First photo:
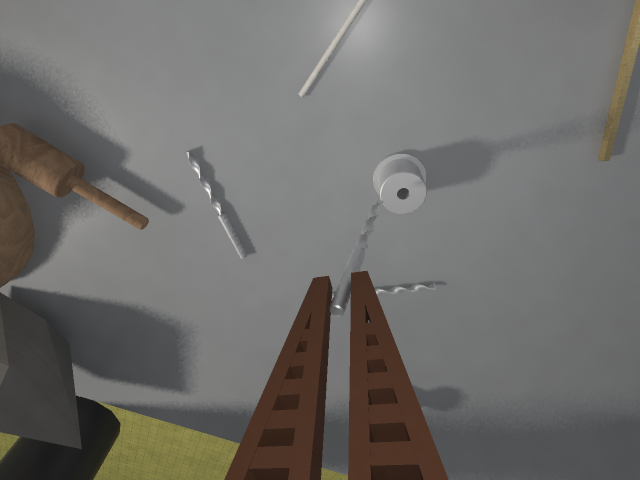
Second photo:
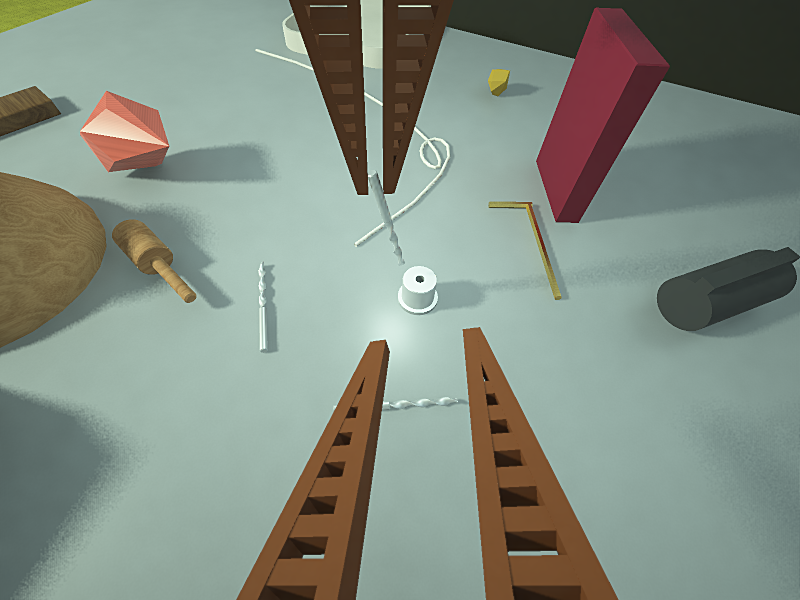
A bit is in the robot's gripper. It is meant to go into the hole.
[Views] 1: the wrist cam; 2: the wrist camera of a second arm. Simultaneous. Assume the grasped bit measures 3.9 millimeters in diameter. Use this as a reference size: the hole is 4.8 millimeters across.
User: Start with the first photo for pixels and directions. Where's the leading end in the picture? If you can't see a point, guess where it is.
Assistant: (378, 202)

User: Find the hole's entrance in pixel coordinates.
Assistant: (403, 193)

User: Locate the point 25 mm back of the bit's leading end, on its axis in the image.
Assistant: (363, 241)

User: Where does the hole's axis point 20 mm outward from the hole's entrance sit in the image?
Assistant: (409, 218)

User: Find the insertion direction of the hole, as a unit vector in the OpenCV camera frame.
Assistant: [0.09, -0.52, 0.85]

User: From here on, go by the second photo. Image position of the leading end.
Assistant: (401, 263)

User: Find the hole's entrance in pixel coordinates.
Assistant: (420, 279)

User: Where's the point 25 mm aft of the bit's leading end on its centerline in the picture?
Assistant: (390, 229)

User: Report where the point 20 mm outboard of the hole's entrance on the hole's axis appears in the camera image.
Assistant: (423, 252)

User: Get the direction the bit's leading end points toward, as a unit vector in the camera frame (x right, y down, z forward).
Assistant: [0.20, 0.52, 0.83]

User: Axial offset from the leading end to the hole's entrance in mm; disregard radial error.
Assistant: 9.6 mm

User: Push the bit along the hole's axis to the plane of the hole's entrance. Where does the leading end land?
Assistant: (400, 276)

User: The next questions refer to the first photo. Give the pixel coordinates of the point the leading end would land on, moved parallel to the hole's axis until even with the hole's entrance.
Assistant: (377, 191)

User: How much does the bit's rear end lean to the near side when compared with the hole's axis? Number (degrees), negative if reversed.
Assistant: -1

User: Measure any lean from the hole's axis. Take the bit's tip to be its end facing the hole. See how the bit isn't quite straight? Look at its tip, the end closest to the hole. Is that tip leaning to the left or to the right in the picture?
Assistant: Right

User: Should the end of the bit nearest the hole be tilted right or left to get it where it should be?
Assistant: left

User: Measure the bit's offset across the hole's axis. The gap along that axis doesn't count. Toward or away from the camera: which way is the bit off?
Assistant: Toward the camera
